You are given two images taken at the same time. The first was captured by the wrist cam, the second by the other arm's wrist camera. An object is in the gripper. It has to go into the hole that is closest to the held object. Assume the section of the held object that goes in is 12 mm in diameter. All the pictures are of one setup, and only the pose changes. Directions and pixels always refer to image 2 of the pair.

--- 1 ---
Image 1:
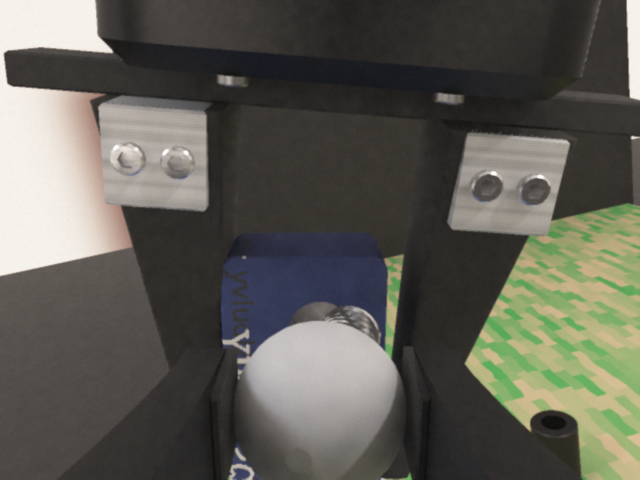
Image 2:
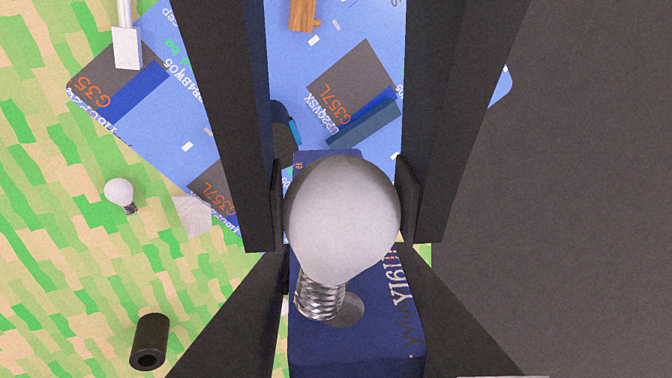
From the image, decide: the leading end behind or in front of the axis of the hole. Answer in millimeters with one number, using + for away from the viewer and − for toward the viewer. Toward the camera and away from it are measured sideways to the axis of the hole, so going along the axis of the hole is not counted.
-1.3
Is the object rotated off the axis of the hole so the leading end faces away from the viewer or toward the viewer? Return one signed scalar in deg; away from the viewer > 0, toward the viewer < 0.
0
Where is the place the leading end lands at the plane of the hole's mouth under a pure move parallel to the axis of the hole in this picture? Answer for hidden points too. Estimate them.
[317, 312]
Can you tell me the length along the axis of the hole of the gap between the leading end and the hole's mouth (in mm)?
3.3 mm

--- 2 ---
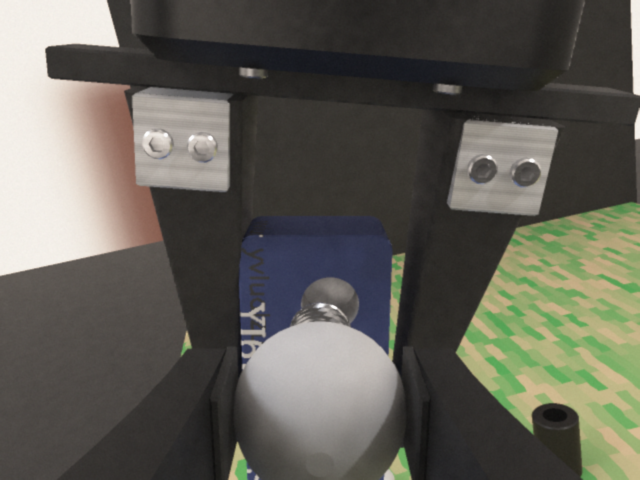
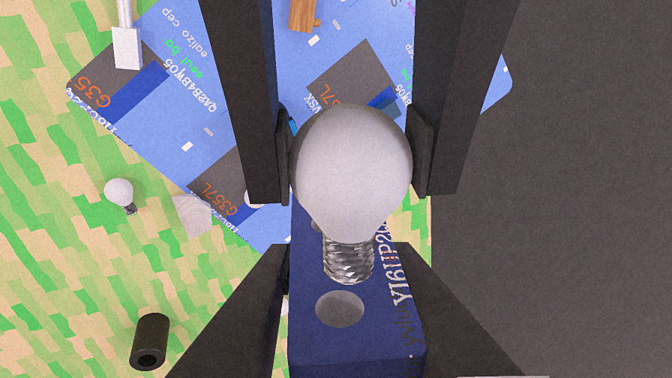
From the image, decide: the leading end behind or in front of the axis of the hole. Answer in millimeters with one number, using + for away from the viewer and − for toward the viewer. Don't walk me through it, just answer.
0.1
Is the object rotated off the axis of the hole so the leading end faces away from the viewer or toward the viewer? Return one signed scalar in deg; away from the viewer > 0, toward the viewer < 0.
0
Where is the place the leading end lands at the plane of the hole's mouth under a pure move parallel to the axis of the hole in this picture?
[348, 307]
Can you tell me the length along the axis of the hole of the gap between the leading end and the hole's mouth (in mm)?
13.0 mm

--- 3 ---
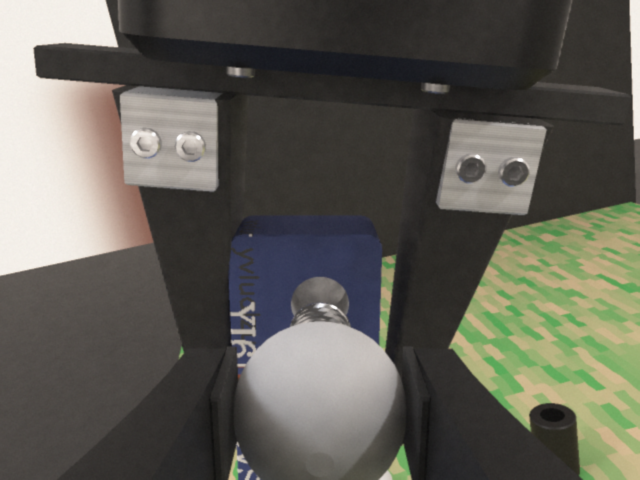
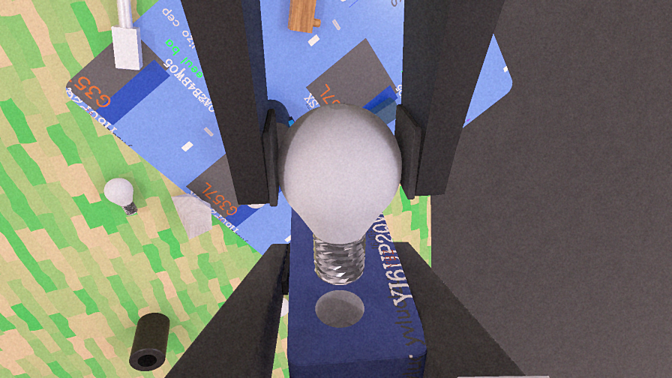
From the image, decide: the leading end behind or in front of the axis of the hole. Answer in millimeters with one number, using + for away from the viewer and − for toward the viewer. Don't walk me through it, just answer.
0.0
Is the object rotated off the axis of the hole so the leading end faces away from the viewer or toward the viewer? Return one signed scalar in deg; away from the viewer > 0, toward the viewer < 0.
0
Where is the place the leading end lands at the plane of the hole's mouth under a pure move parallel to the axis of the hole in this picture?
[339, 307]
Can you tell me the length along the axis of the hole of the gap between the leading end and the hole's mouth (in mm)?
12.9 mm
